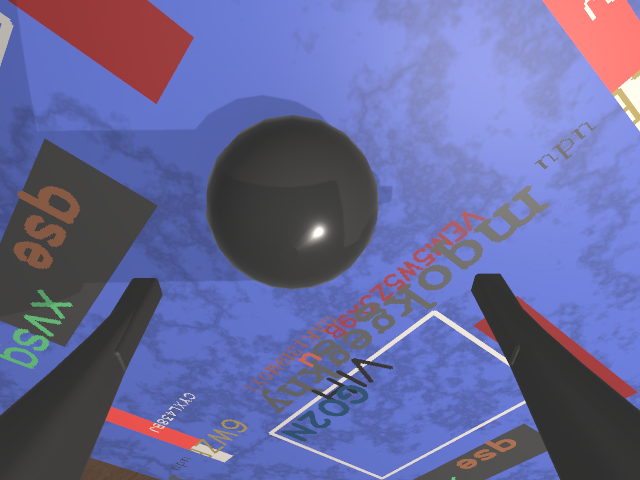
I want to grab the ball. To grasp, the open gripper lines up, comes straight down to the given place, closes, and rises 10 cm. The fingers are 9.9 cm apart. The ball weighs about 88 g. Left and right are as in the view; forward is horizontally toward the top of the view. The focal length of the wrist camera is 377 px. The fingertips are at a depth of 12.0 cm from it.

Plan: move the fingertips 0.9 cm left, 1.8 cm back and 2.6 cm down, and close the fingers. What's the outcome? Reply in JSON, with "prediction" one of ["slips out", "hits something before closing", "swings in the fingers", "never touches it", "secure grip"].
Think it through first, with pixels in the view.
Open fingertips: (170, 278) and (416, 274)
Their height above the table: 4.5 cm
Way in: clear.
The fingers overlap it by 1.0 cm from their tips.
They meet a corner or a slope.
That's too steep for friction to hold.
Answer: {"prediction": "slips out"}
